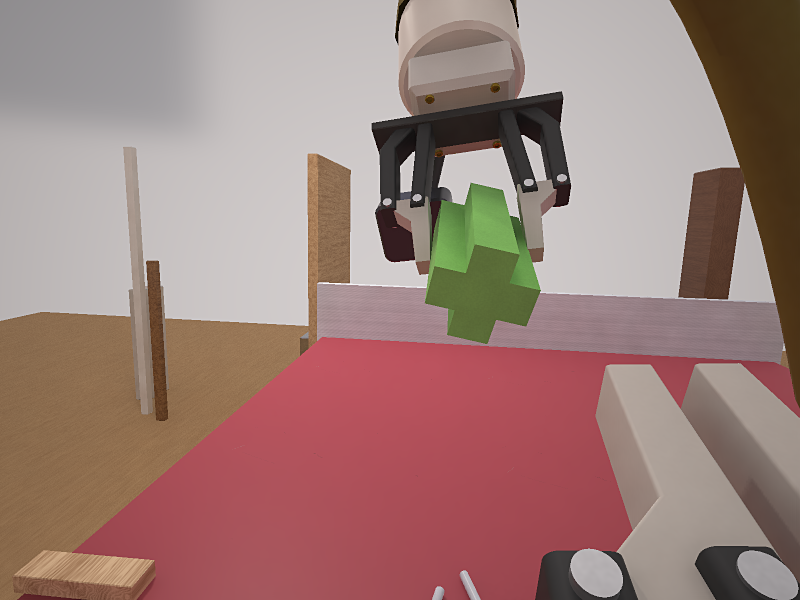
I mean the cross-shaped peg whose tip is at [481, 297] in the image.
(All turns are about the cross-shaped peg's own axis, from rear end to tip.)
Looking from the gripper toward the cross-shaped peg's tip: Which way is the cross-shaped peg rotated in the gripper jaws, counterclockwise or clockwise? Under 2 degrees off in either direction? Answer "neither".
Counterclockwise
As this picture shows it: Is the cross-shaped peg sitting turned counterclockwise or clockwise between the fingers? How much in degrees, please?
Clockwise, 21 degrees
